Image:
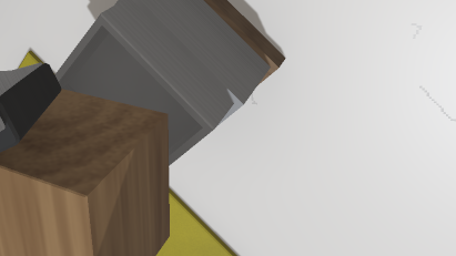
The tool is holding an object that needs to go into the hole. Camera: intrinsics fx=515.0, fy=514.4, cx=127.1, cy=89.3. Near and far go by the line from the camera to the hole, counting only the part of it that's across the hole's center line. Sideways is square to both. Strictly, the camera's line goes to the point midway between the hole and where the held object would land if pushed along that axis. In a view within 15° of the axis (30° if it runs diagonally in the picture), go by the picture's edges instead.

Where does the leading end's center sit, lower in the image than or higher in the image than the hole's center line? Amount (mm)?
7.4 mm lower
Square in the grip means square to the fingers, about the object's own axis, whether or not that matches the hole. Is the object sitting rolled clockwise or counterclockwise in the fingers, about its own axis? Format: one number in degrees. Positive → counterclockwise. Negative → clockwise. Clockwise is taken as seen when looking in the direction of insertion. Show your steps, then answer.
Across its leading end, its midline runs from (51, 142) to (169, 178)
Square in the fingers, that would run from (60, 169) to (161, 146)
So it's rolled about 28° clockwise
So: -28
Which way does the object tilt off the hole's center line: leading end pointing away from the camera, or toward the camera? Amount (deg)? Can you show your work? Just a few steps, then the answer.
If it were straight, the object would be seen about 47° from end-on
It's seen about 47° from end-on
Its back end leans 47 - 47 = 0°
So: 0°
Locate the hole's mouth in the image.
(115, 114)
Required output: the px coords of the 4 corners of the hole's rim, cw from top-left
(101, 24), (203, 127), (126, 191), (42, 102)
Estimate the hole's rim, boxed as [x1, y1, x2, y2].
[42, 24, 203, 191]
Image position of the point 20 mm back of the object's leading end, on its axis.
(61, 202)
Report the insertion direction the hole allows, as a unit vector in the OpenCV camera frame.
[0.49, -0.42, 0.77]
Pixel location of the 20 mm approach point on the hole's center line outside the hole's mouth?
(76, 148)
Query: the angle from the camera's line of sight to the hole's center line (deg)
43
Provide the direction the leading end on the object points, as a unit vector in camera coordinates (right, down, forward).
[0.50, -0.41, 0.76]
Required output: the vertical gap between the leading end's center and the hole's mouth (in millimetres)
15.5
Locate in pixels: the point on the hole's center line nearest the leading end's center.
(86, 140)
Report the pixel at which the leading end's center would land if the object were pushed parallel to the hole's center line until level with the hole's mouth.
(134, 131)
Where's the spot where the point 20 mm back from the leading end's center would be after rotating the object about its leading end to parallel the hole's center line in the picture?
(62, 202)
